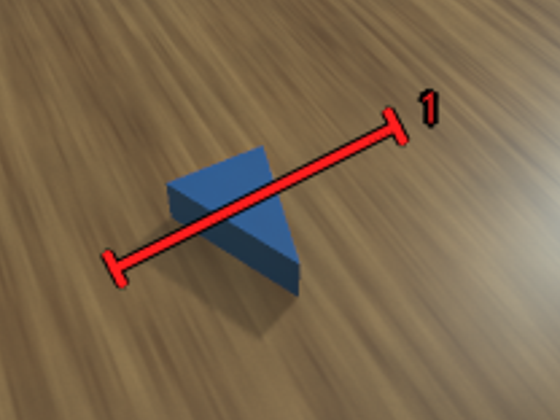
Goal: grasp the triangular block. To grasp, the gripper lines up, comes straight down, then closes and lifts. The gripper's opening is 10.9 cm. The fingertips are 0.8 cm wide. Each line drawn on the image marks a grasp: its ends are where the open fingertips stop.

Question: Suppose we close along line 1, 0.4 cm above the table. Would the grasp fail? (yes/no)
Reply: no
